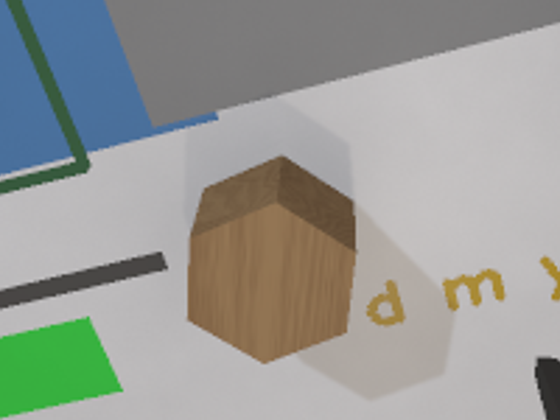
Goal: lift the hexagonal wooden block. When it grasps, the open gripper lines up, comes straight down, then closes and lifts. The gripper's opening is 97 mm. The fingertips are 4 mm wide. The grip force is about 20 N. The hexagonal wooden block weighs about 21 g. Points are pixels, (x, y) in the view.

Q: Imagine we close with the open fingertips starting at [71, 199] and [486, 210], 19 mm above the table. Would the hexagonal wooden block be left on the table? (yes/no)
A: yes
